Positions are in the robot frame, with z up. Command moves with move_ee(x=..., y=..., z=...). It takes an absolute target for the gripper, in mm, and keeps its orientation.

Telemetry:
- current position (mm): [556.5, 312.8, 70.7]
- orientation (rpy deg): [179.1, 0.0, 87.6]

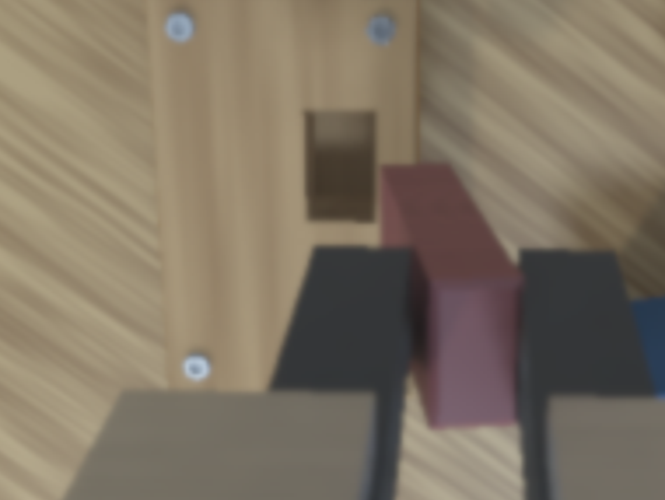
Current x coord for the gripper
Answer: 556.5 mm
